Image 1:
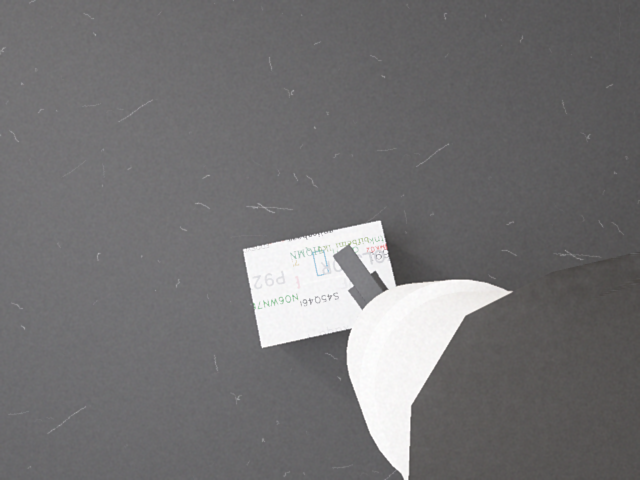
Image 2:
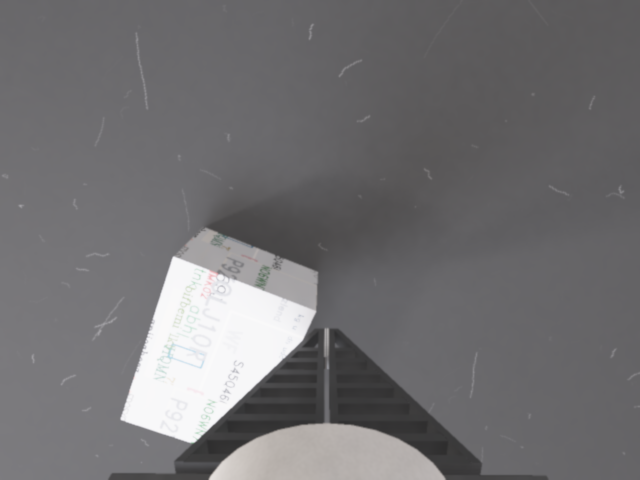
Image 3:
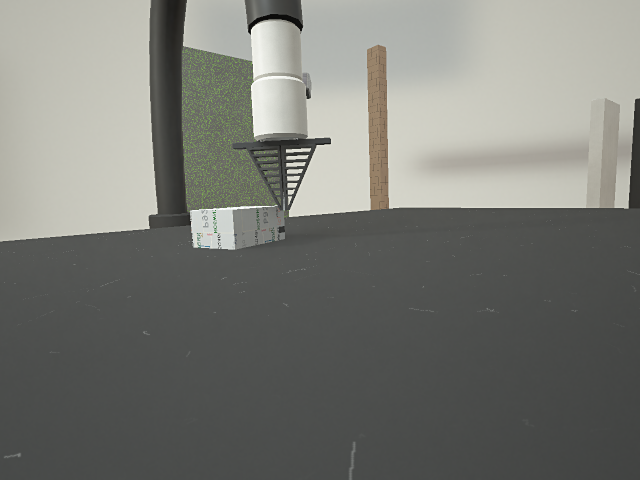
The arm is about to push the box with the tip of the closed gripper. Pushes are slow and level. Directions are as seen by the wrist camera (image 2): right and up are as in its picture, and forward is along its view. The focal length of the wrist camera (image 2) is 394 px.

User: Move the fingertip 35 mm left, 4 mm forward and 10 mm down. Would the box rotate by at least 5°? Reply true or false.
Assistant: true
